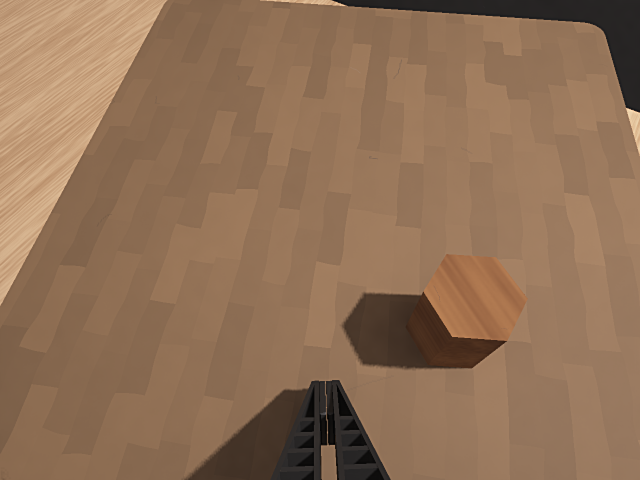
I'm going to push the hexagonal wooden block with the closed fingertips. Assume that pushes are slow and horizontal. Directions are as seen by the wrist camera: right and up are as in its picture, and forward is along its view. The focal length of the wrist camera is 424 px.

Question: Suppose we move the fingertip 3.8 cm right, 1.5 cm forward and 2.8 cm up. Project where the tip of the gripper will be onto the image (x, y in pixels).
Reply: [419, 314]

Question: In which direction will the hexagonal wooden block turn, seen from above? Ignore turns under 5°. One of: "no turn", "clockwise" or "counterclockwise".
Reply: clockwise
